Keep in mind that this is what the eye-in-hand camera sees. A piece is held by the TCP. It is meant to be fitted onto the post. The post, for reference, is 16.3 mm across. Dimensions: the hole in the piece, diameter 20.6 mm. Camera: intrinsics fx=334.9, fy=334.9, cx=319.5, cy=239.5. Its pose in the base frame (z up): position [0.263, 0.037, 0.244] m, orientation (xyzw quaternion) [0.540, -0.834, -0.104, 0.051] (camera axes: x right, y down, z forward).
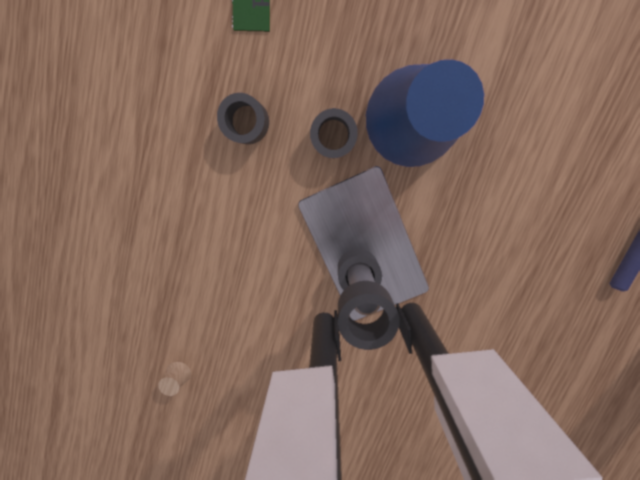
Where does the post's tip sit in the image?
[367, 303]
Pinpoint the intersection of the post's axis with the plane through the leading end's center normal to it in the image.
[367, 305]
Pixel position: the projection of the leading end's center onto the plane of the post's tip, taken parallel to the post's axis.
[364, 304]
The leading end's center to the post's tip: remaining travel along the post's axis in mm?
2.5 mm
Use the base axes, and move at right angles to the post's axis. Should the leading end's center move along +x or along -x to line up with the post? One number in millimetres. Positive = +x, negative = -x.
-0.1
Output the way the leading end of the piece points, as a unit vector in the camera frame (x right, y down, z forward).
[0.03, -0.23, 0.97]
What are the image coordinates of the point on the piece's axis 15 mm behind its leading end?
[367, 318]
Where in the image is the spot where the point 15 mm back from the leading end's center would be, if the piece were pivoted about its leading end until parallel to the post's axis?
[368, 318]
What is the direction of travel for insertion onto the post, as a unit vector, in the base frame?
[0.00, 0.00, -1.00]
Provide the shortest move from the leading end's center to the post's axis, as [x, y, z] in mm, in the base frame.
[-0.1, -1.6, 0.0]
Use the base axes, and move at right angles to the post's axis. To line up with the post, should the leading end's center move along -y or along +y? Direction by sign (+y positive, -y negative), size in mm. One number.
-1.6
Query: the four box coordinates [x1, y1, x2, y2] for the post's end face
[356, 293, 378, 313]
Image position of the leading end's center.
[365, 306]
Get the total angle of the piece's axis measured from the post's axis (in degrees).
0°
